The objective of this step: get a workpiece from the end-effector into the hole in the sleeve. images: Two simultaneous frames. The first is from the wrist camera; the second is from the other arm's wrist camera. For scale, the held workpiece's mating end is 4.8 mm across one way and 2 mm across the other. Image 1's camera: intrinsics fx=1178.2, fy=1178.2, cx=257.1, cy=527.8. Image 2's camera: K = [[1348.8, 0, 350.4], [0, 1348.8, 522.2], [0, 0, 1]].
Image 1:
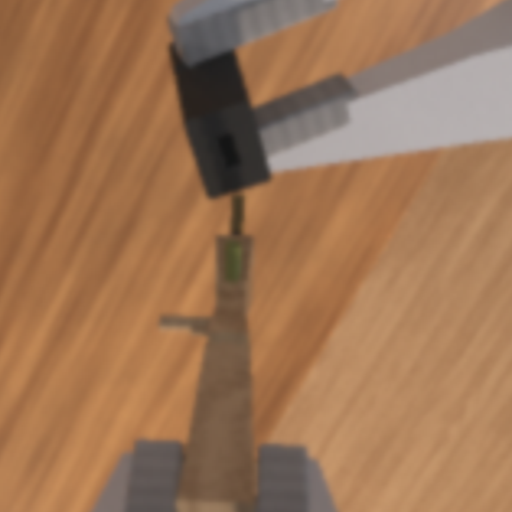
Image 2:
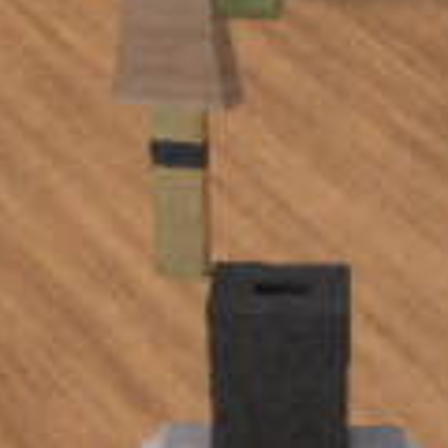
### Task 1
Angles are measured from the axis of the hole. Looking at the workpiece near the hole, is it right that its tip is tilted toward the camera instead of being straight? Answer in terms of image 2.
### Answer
Yes
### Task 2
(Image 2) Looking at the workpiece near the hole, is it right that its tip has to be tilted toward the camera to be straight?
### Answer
No
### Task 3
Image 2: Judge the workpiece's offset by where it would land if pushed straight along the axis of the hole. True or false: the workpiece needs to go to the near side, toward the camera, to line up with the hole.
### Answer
True
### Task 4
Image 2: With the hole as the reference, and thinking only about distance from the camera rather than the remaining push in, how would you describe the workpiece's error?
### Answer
Further from the camera than the target
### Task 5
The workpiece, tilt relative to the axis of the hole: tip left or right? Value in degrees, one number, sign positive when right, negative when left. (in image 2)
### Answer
-1.1
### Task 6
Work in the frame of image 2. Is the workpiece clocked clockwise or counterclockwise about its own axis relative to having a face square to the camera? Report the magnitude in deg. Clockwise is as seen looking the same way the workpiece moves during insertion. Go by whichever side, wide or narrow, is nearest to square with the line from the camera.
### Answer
Can't tell exactly from this view: somewhere between 31.0 deg clockwise and 3.0 deg counterclockwise. I'd look again from closer, or from another side.
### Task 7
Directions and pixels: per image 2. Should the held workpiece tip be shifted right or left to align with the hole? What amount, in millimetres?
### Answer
right, 8.9 mm
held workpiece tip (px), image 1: (238, 208)
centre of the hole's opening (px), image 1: (228, 152)
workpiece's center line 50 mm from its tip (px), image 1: (223, 426)
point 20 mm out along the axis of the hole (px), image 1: (246, 221)
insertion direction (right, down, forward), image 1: [-0.13, -0.69, 0.71]
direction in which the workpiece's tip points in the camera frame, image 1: [0.03, -0.72, 0.69]
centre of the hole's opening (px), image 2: (280, 287)
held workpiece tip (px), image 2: (183, 277)
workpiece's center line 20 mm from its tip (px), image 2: (176, 51)
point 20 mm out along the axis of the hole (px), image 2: (277, 72)
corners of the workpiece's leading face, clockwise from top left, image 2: (155, 277), (163, 271), (212, 276), (204, 282)
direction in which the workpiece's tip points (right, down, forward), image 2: [-0.03, 0.88, 0.47]
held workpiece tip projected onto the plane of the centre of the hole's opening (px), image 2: (184, 280)
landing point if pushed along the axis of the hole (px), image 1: (238, 206)
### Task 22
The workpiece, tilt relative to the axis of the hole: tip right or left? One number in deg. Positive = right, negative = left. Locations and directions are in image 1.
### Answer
+9.4
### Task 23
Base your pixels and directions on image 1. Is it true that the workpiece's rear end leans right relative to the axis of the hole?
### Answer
no
